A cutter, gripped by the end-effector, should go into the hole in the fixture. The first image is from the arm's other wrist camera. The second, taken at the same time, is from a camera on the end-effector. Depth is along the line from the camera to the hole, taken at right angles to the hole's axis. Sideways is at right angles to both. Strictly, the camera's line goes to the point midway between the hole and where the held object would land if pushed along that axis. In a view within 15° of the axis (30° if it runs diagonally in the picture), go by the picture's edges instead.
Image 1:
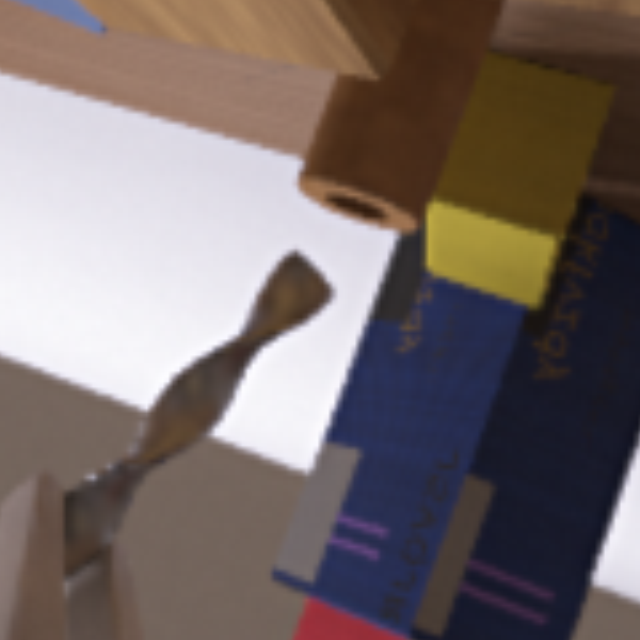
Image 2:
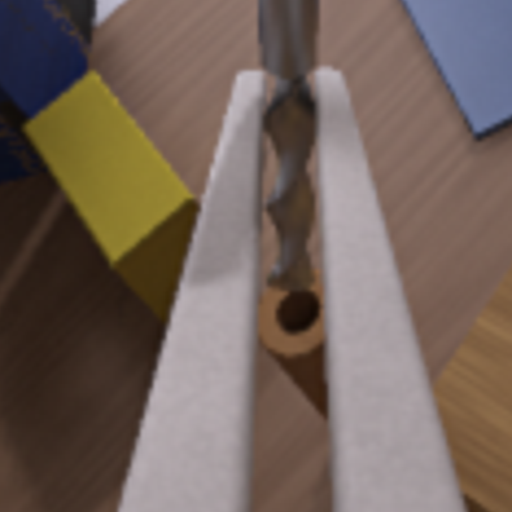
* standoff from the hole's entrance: 7.5 mm
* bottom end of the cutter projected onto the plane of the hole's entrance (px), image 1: (341, 198)
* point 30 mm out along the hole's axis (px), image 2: (202, 187)
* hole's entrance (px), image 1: (357, 207)

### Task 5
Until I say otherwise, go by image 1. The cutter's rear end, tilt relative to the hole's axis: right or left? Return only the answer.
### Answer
left
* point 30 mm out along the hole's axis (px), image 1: (245, 502)
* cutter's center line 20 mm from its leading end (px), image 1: (172, 426)
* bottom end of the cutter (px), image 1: (314, 271)
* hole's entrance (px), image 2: (298, 310)

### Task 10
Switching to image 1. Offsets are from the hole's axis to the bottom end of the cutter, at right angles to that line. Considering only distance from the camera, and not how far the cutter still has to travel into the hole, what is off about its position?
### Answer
It is too close to the camera

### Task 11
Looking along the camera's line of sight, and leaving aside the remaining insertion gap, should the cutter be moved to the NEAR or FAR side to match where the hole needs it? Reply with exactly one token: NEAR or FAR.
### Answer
FAR
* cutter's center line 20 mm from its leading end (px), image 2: (289, 183)

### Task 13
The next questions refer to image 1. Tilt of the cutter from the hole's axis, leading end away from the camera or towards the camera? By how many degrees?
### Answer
7.7° away

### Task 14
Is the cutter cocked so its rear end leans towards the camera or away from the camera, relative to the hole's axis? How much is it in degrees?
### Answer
7.7° towards

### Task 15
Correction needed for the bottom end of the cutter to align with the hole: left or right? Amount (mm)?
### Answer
1.6 mm right

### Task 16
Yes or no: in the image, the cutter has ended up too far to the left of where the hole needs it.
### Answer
Yes
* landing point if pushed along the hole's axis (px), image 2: (311, 310)
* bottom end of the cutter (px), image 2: (290, 281)
